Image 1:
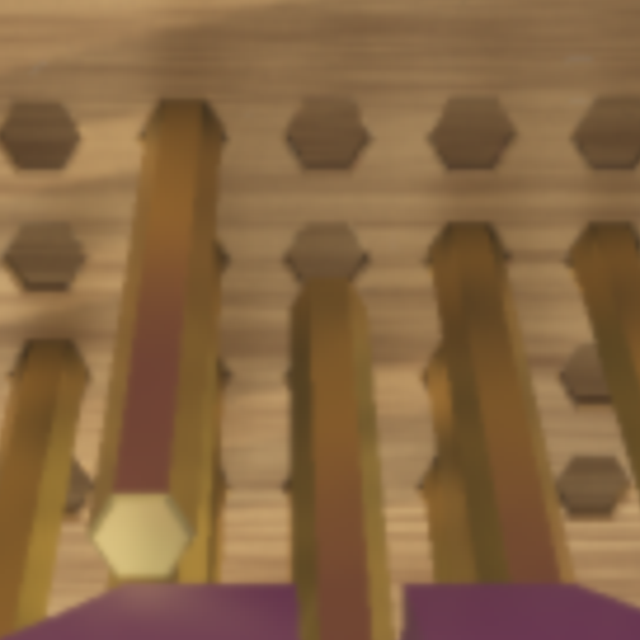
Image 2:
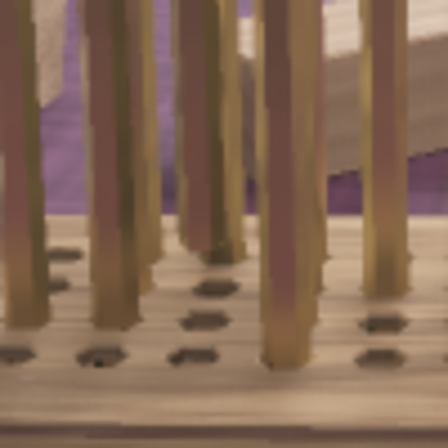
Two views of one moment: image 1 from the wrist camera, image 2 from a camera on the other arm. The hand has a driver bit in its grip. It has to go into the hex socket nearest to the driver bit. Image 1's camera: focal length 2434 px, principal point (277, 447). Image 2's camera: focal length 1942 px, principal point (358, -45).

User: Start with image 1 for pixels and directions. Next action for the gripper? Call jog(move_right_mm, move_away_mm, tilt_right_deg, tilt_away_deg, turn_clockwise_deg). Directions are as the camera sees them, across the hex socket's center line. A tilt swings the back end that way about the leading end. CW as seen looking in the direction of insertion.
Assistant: jog(0.1, 0.1, 0, 0, 0)

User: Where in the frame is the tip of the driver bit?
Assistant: (328, 307)

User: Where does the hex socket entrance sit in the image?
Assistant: (326, 259)

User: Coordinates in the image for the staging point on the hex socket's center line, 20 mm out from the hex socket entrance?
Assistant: (332, 377)

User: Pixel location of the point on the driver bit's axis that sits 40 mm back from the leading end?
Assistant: (342, 603)

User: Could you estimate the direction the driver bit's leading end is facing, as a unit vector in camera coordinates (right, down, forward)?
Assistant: [0.00, -0.45, 0.89]

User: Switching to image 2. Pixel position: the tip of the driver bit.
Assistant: (202, 245)

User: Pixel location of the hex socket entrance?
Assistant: (204, 320)

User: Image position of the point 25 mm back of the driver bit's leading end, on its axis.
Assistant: (194, 30)

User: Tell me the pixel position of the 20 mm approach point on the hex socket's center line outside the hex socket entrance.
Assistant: (198, 152)

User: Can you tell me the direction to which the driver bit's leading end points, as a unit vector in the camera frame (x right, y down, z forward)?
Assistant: [0.01, 0.97, 0.24]

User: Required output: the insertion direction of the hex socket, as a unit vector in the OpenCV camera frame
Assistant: [0.01, 0.97, 0.24]

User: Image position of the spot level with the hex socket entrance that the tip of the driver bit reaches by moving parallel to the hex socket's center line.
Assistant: (205, 320)

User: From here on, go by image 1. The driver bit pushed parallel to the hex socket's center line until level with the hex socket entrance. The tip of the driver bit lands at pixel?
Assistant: (325, 257)
